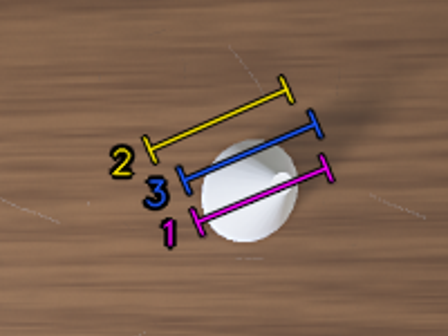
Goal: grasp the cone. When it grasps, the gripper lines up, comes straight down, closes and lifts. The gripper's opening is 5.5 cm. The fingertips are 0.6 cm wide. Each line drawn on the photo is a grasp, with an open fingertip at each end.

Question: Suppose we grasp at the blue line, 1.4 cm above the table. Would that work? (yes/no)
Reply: no
